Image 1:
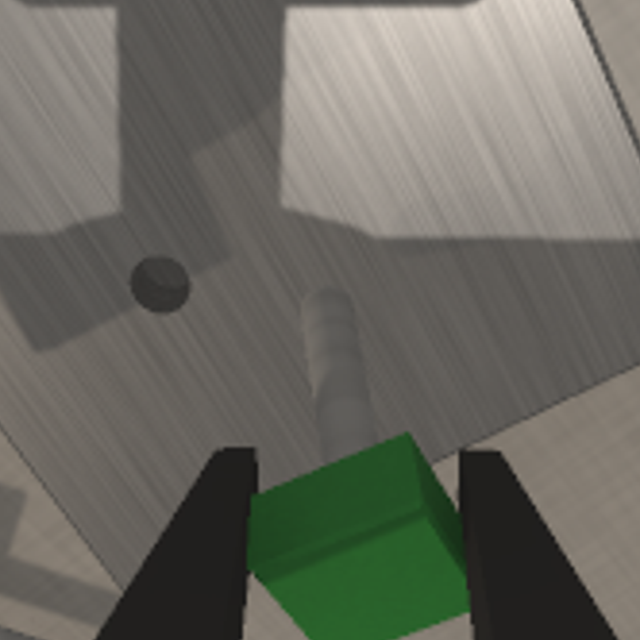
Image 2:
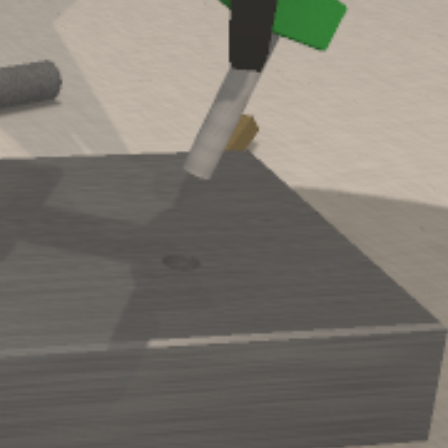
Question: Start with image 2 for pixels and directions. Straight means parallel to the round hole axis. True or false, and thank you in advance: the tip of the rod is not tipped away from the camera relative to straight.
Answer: True

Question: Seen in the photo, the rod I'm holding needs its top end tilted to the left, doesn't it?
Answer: Yes

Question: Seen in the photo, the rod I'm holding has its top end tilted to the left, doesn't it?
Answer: No

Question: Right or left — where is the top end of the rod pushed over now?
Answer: It is pushed over to the right.

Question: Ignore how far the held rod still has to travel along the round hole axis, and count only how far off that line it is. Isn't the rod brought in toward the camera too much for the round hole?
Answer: No

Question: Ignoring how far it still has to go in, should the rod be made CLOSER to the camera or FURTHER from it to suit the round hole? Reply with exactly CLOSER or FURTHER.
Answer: CLOSER

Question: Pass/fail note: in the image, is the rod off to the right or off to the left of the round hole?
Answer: Off to the right
